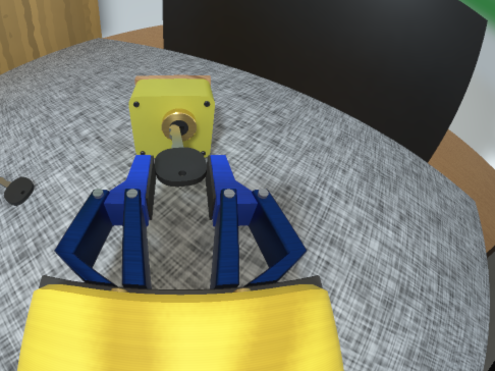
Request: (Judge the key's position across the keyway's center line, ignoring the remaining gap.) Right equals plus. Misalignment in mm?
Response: -3.7 mm
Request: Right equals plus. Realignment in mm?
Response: 3.7 mm
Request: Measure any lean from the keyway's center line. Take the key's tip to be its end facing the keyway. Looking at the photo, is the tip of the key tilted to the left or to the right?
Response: To the left.
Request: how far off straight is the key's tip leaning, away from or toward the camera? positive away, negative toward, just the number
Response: +3°
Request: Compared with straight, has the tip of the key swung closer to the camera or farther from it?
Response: farther
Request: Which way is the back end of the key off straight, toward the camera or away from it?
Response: Toward the camera, by 3°.
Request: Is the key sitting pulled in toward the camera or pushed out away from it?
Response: Pulled in toward the camera, 2.8 mm.
